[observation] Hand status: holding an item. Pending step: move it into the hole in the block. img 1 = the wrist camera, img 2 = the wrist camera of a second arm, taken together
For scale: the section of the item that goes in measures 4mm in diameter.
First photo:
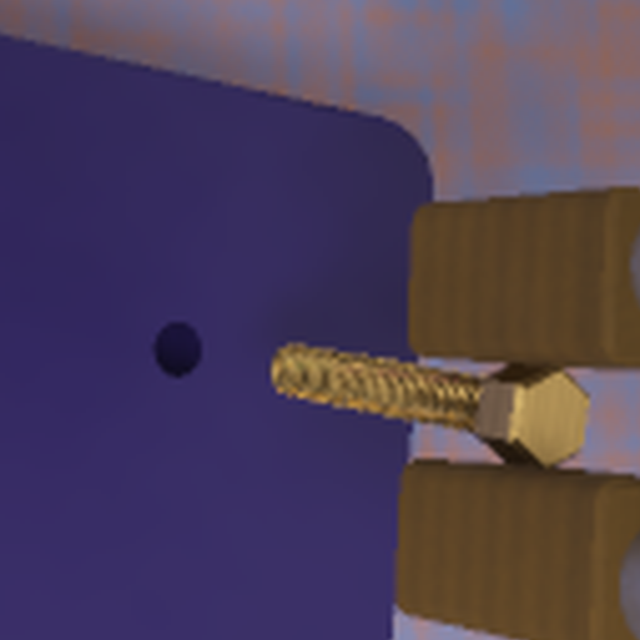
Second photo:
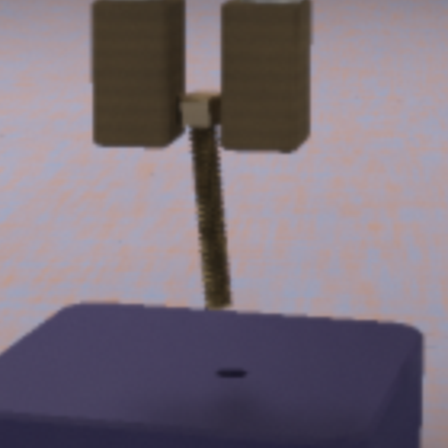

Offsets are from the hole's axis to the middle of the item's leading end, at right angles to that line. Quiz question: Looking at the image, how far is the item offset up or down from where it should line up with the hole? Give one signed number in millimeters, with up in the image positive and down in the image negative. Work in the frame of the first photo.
-1.2 mm
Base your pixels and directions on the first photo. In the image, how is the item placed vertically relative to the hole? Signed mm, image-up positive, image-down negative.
-1.2 mm
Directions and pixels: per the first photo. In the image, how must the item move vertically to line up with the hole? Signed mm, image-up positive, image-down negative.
+1.2 mm
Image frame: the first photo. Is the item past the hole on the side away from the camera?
Yes
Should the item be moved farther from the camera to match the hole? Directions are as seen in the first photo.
No
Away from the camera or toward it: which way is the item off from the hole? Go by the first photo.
away
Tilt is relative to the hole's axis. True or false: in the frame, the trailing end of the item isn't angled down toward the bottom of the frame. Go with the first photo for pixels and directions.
False
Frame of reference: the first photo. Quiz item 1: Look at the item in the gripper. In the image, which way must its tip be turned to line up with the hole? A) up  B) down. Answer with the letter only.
B
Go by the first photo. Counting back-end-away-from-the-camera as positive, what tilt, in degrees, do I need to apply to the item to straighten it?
-2 degrees
